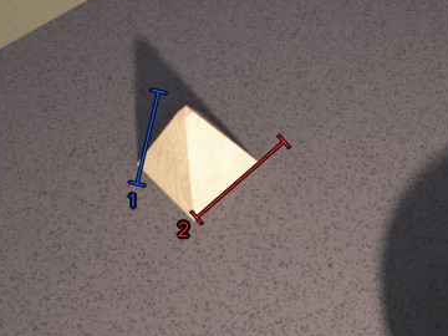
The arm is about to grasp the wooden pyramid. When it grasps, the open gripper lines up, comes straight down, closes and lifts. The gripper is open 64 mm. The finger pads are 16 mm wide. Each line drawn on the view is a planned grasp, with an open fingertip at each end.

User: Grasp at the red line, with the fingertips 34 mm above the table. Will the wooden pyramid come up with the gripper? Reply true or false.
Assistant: false
